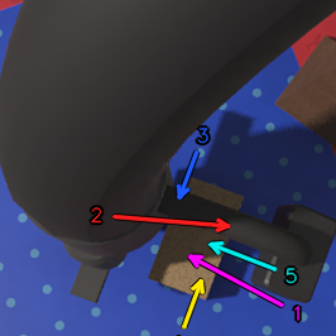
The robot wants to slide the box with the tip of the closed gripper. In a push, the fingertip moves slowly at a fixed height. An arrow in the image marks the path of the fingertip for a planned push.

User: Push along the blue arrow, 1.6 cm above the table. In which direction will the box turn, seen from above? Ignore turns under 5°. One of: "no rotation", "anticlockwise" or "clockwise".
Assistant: anticlockwise
